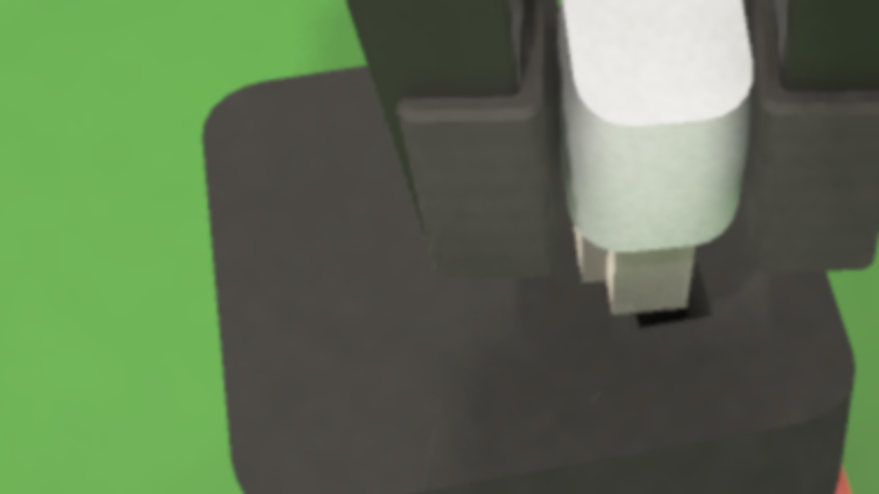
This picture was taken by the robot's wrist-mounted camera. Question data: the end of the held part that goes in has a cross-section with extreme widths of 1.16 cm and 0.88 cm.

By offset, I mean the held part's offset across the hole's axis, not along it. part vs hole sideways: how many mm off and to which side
2 mm, left
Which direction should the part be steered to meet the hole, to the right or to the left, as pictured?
It should be steered to the right.
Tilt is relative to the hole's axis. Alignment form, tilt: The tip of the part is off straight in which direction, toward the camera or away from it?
The tip is off straight by 16° away from the camera.
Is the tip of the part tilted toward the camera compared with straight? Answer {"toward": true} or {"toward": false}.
{"toward": false}
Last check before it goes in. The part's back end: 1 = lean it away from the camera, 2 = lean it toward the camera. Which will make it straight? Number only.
1
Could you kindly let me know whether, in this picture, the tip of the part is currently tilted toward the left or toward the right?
The tip is tilted toward the left.
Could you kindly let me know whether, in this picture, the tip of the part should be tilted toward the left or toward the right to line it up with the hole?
The tip should be tilted toward the right.
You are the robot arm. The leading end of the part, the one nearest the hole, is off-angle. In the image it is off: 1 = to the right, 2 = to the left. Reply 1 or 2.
2
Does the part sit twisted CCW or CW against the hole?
It sits twisted 4° CW.
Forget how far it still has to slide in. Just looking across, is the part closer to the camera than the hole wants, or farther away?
closer
